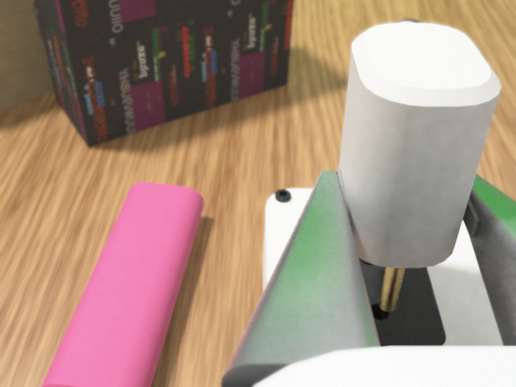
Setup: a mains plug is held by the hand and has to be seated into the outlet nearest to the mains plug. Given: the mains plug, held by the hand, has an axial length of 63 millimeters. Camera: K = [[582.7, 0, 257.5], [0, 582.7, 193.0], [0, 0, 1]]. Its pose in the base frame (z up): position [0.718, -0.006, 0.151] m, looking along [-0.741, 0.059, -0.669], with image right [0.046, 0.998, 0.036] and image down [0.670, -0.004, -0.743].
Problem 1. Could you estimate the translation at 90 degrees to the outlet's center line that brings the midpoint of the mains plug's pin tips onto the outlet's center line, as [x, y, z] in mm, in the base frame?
[-5.1, 0.6, 0.0]

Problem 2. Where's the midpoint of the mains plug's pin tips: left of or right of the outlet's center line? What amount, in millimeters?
Right, 1.4 mm

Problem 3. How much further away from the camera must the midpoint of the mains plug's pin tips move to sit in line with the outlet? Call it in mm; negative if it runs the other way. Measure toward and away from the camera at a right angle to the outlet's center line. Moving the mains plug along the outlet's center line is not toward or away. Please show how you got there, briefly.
Lower end at [380, 278], outlet at [373, 283]
Gap along the axis ≈ 8.6 mm
Pushed straight in, it lands at [375, 298]
Its miss has a component of 13.8 px towards the camera
Scale that way ≈ 2.78 px/mm
Offset = 13.8 / 2.78 = 5.0 mm
Answer: 5.0

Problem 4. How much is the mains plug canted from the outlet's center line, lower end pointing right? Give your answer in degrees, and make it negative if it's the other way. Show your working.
Lower end at [380, 278]
50 mm back along its center line: [412, 112]
If it were straight, that would be at [424, 120]
The difference has a component of 13.5 px left
At about 4.98 px/mm, that's 13.5 / 4.98 = 2.7 mm
Its top leans asin(2.7 / 50) = 3° that way, so its lower end points right
Answer: 3

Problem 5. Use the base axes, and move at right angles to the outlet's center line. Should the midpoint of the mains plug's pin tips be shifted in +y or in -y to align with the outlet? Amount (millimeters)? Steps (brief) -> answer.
Move right ≈ -1.4 mm, along [0.38, 0.92, 0.00]
Move away from the camera ≈ 5.0 mm, along [-0.92, 0.38, 0.00]
y: -1.4 × 0.92 + 5.0 × 0.38 = 0.6 mm
Answer: +y, 0.6 mm

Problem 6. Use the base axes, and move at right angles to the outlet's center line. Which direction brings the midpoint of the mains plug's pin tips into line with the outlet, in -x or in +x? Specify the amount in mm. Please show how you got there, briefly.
Move right ≈ -1.4 mm, along [0.38, 0.92, 0.00]
Move away from the camera ≈ 5.0 mm, along [-0.92, 0.38, 0.00]
x: -1.4 × 0.38 + 5.0 × -0.92 = -5.1 mm
Answer: -x, 5.1 mm

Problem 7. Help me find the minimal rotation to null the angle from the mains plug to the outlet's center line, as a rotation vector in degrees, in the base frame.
[-2, 3, 0]

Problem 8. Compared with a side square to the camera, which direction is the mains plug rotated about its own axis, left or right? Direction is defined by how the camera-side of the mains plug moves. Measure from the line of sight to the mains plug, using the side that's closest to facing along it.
Right

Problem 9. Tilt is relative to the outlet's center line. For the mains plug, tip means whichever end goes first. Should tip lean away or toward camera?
away

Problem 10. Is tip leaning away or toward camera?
toward

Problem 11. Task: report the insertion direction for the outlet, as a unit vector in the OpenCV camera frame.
[-0.04, 0.74, 0.67]

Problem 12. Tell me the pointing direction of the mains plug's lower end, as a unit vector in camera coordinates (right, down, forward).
[0.00, 0.78, 0.62]
